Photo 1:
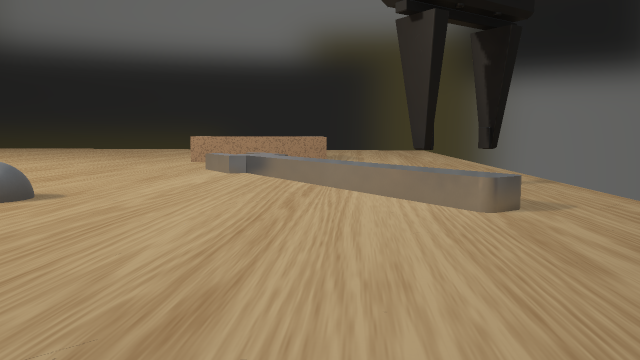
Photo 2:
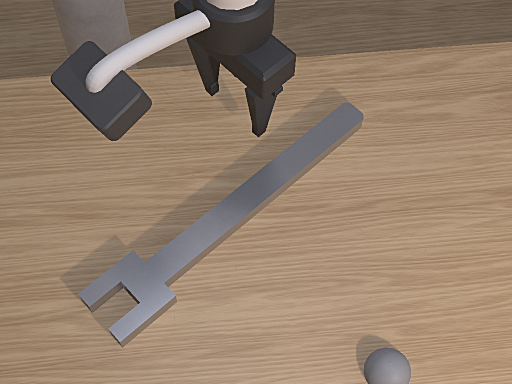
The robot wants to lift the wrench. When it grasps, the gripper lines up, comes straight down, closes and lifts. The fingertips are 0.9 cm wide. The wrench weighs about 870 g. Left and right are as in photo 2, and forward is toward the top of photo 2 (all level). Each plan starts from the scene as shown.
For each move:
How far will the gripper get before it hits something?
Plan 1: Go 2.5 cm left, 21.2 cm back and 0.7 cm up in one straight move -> All the way
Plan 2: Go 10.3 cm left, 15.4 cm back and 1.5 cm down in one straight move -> About 9.6 cm
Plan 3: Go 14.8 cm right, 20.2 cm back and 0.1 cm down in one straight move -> All the way
